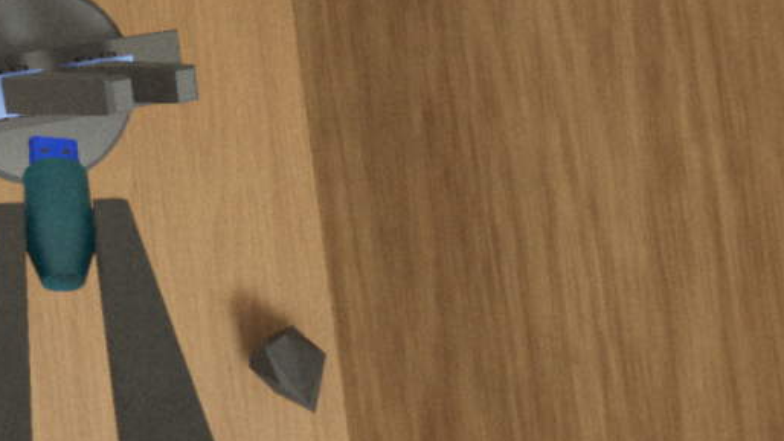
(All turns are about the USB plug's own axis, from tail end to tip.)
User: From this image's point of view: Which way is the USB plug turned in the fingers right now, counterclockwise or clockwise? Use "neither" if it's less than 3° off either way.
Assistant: Clockwise
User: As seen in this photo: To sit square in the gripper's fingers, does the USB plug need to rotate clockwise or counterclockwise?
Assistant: Counterclockwise
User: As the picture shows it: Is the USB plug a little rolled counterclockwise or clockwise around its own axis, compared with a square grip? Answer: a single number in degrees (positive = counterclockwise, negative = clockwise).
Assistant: -11
